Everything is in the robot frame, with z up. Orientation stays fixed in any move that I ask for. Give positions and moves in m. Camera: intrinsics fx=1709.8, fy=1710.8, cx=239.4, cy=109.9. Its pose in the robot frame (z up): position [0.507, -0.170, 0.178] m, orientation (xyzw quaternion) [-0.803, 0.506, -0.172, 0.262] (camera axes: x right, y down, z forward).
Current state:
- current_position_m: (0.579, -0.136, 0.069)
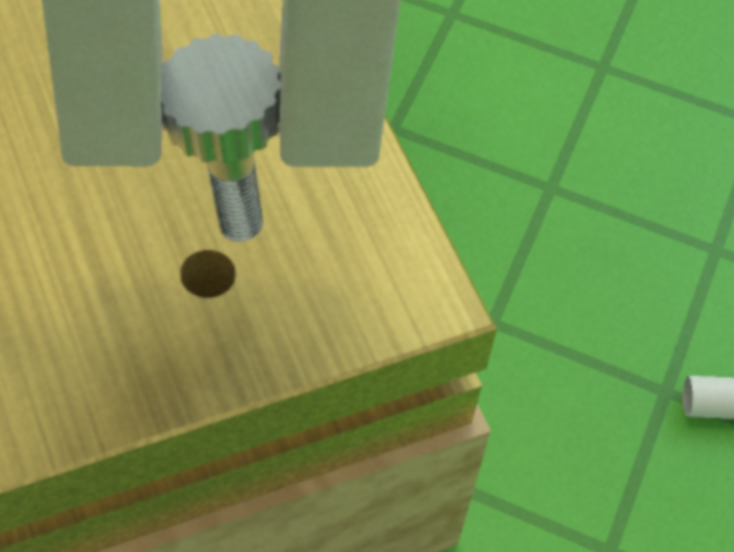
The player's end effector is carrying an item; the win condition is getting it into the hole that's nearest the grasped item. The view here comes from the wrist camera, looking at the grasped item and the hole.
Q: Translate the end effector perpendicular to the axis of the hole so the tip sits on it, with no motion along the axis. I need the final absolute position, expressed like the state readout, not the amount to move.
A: (0.578, -0.133, 0.069)

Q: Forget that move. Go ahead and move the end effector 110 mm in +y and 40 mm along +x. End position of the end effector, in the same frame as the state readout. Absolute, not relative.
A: (0.619, -0.026, 0.069)
